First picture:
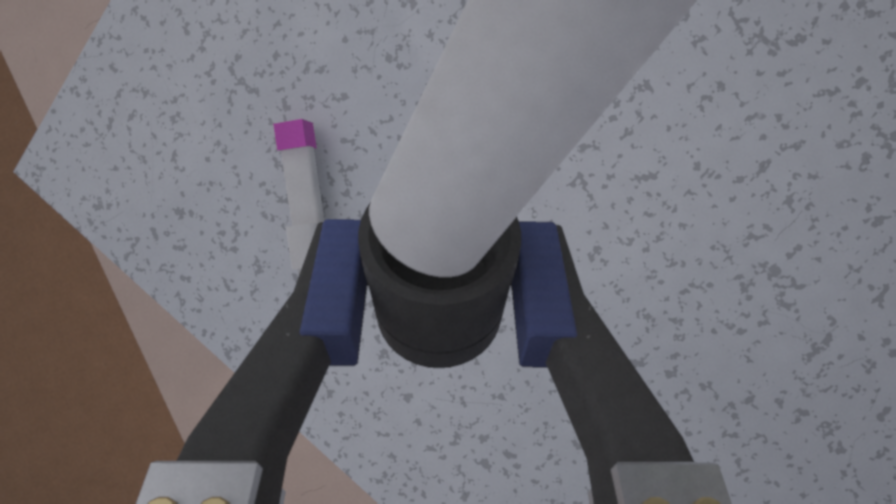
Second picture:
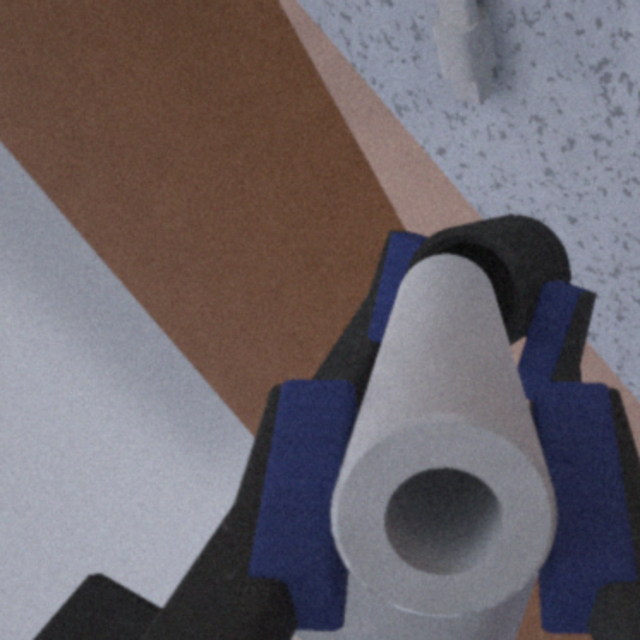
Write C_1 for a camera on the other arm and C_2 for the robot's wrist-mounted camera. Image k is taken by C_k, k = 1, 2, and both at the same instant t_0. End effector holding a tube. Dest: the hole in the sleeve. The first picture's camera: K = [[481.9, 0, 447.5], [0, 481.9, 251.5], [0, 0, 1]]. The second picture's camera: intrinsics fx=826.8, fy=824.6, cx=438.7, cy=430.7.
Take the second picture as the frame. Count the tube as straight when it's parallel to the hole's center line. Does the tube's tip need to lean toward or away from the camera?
It needs to lean toward the camera.
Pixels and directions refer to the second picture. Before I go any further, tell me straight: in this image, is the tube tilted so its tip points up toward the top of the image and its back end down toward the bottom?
Yes
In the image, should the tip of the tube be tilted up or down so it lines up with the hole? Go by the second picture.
down
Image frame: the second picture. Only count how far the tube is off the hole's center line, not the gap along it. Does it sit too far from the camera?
Yes.
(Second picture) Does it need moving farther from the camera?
No.
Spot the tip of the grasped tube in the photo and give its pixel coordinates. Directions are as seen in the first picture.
(428, 224)
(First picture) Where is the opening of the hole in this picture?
(440, 231)
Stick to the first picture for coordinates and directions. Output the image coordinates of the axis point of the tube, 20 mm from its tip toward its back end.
(473, 155)
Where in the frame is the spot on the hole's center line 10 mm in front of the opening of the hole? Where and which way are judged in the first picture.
(440, 202)
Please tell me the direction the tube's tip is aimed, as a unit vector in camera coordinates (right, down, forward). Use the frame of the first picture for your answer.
[-0.43, 0.58, 0.70]
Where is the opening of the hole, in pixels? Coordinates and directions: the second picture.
(464, 294)
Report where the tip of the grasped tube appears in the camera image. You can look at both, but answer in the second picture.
(445, 303)
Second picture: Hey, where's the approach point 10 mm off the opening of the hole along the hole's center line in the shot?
(448, 301)
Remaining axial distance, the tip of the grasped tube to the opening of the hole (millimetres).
6 mm
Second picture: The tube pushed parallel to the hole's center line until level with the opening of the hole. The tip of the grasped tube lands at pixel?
(454, 300)
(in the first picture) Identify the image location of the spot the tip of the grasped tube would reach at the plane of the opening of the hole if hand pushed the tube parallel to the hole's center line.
(429, 239)
